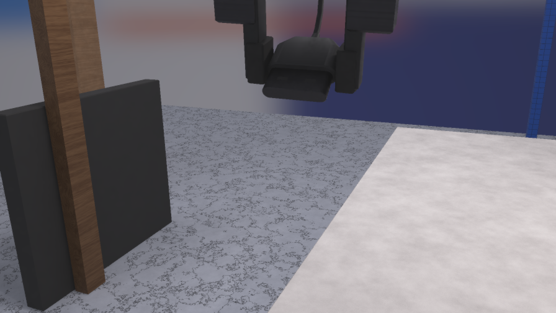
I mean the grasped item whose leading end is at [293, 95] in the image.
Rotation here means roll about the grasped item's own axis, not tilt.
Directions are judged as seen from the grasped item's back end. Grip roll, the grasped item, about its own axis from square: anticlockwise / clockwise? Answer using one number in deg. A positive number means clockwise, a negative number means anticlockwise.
2
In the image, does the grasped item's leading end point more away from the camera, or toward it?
toward
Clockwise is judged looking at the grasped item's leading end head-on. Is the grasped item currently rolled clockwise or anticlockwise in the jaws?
anticlockwise
